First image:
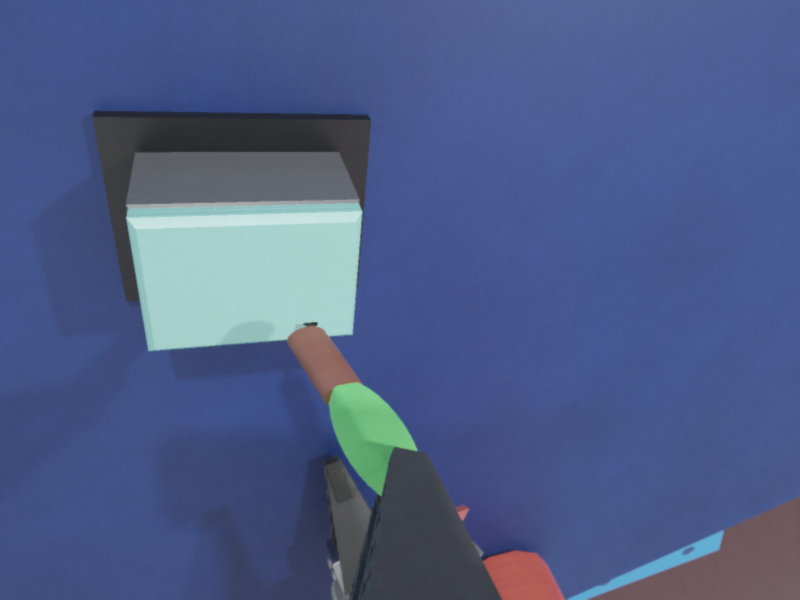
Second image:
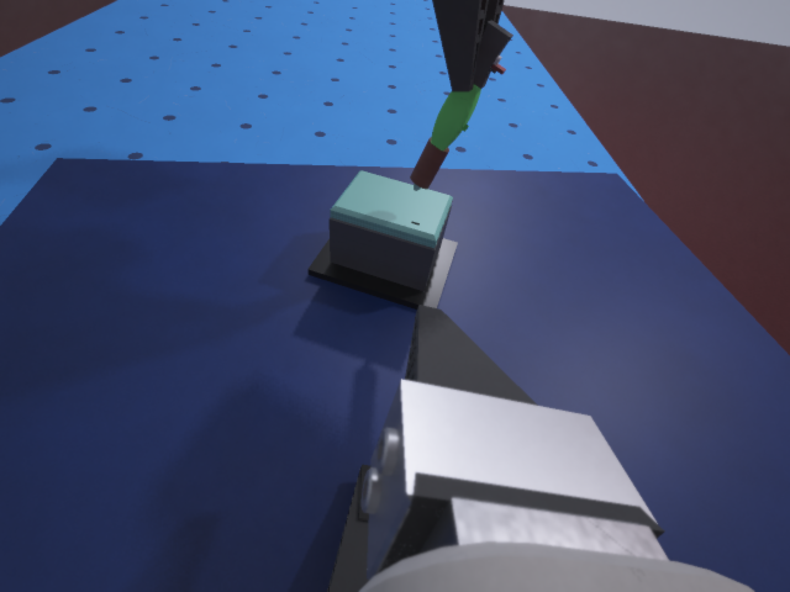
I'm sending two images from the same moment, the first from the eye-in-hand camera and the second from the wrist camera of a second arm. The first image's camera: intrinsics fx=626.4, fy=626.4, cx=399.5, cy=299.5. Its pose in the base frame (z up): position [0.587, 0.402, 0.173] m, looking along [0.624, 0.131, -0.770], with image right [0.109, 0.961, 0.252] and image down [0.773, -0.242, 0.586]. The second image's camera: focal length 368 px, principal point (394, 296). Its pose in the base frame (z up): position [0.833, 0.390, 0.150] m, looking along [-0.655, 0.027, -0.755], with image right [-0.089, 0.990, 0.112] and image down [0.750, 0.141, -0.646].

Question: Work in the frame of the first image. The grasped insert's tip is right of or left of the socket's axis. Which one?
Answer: left

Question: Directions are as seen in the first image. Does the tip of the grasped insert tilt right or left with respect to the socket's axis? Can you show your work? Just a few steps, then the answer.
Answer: Tip at (298, 324)
30 mm back along its center line: (354, 409)
If it were straight, that would be at (317, 415)
The difference has a component of 38.1 px right
At about 4.9 px/mm, that's 38.1 / 4.9 = 7.8 mm
Its back end leans asin(7.8 / 30) = 15° that way, so its tip points left
So: left

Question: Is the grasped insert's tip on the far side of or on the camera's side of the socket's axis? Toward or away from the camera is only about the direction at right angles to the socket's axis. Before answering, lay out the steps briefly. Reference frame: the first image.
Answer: The first image: tip at (298, 324), socket at (310, 324)
The second image: tip at (415, 190), socket at (415, 223)
Let g be the gap along the axis, d the offset away from the first image's camera, and s the offset to the right in the first image
s ≈ -2.9 mm
In the first image it looks -0.6 mm out along the axis: 0.63 g + 0.77 d + 0.01 s = -0.6
In the second image it looks 14.8 mm out along the axis: 0.79 g - 0.61 d + 0.02 s = 14.8
Solving: g = 11.2 mm, d = -9.9 mm
So: camera's side

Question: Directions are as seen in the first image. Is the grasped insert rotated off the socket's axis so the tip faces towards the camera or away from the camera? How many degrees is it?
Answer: 4 degrees towards

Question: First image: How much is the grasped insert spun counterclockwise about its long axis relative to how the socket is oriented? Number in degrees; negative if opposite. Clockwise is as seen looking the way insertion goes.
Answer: -11
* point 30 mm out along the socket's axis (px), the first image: (328, 405)
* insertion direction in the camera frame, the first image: [-0.25, -0.59, 0.77]
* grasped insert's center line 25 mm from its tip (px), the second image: (439, 144)
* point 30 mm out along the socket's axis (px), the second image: (426, 165)
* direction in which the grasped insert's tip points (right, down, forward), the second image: [-0.36, 0.53, 0.77]
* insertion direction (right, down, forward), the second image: [-0.11, 0.65, 0.75]
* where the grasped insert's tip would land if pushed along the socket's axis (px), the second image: (411, 210)
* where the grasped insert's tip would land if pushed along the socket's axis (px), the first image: (292, 297)

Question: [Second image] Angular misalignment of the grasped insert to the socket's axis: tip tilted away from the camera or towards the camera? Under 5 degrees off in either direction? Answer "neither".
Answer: neither

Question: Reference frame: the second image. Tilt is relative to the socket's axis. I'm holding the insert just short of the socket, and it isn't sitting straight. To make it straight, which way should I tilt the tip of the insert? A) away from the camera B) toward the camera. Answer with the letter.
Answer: B
